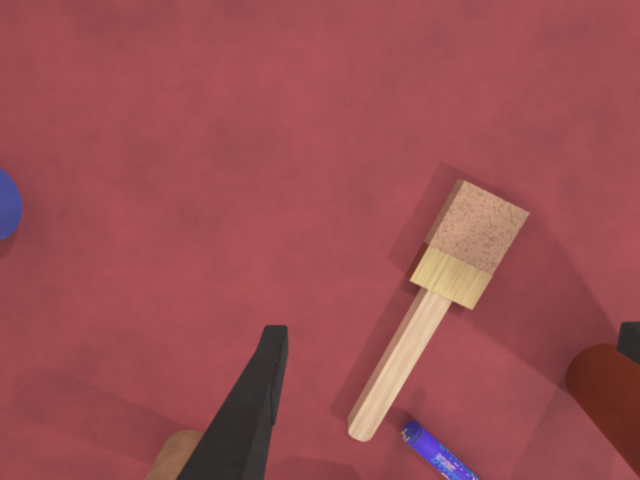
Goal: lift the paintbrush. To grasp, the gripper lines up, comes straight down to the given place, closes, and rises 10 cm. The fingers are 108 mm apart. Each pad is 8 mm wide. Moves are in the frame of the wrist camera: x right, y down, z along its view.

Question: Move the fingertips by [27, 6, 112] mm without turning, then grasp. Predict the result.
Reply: The fingers miss it, and close on air.
